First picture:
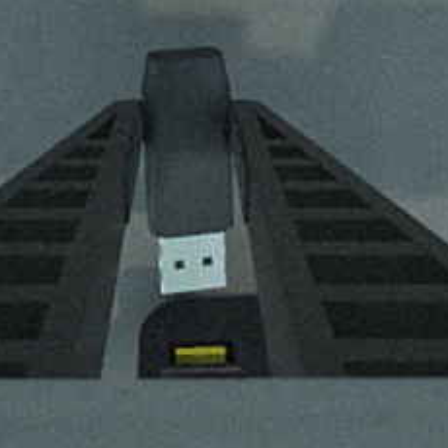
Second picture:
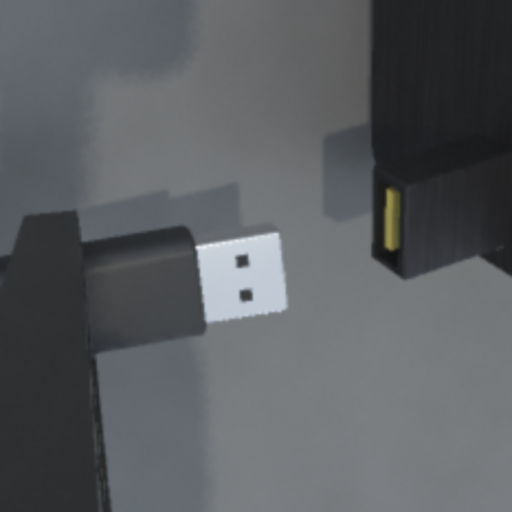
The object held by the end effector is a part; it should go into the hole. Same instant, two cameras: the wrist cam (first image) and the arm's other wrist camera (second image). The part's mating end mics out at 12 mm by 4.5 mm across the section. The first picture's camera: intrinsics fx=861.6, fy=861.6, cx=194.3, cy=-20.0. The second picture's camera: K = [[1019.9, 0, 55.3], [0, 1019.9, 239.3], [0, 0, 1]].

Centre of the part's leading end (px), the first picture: x=192, y=284
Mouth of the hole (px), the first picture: x=200, y=351
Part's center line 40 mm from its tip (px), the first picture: x=185, y=79
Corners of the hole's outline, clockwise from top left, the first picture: x=167, y=341, x=232, y=339, x=234, y=362, x=168, y=364
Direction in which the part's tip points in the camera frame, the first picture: [0.03, 0.98, 0.19]
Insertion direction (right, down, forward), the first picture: [0.01, 0.89, 0.46]
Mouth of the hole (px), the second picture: x=387, y=224
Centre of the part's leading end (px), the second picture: x=280, y=265
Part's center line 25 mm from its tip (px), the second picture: x=106, y=295
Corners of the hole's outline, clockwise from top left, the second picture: x=377, y=178, x=400, y=191, x=398, y=269, x=376, y=253
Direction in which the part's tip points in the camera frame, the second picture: [0.99, -0.17, -0.01]
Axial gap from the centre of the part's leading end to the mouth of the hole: 17.5 mm
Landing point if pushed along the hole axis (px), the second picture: x=385, y=231
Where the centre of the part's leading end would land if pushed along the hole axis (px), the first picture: x=192, y=349
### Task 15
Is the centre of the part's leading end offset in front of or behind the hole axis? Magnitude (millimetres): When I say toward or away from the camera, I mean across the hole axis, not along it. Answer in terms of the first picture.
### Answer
Behind, 0.6 mm
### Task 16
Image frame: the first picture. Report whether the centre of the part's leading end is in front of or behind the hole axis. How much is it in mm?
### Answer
Behind, 0.6 mm
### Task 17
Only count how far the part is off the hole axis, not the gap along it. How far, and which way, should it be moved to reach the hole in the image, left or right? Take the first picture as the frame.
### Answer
1.5 mm right
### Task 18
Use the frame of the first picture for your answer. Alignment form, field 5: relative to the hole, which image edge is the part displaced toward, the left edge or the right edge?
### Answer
Left edge
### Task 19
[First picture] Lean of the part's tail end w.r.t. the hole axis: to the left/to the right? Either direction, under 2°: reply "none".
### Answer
none
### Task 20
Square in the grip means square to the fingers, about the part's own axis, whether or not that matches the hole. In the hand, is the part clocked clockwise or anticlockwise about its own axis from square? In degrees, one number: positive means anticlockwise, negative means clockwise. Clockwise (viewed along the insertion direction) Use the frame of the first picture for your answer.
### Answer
10
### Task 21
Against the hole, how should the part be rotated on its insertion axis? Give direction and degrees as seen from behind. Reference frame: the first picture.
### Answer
Clockwise 9°
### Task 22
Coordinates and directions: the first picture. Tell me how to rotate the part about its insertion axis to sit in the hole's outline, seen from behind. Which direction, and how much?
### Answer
Clockwise, 9 degrees
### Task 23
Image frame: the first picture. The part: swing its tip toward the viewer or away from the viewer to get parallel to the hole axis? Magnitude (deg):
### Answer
Away, 16°
